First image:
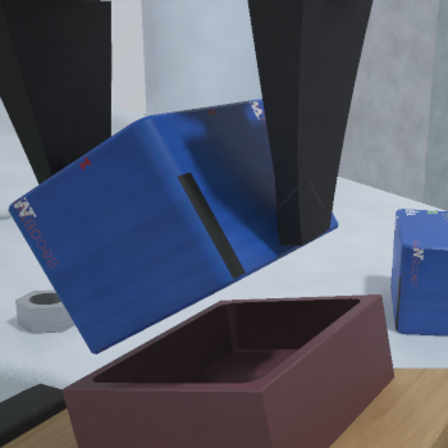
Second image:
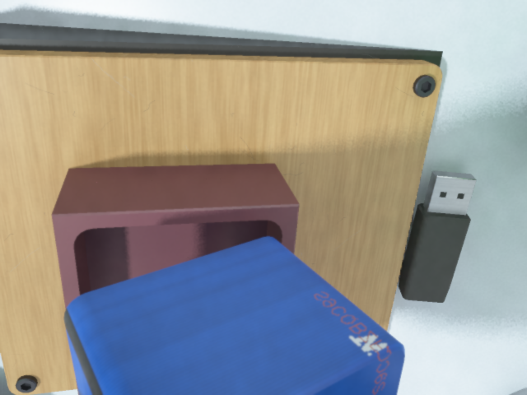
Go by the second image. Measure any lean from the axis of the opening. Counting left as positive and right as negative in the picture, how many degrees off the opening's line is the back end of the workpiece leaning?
-21°
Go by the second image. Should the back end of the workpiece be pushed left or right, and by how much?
Left, 21°
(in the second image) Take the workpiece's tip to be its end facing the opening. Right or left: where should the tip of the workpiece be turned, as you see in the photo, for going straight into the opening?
right
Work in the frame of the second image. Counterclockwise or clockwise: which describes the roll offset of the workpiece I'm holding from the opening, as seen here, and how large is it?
Counterclockwise, 2°.
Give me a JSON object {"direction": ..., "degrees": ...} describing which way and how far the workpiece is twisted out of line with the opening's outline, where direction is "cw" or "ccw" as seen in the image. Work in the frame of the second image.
{"direction": "ccw", "degrees": 2}
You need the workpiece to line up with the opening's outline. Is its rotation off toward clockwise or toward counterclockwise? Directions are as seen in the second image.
It's off toward counterclockwise.
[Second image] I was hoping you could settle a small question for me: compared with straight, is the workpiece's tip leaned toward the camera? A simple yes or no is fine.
Yes
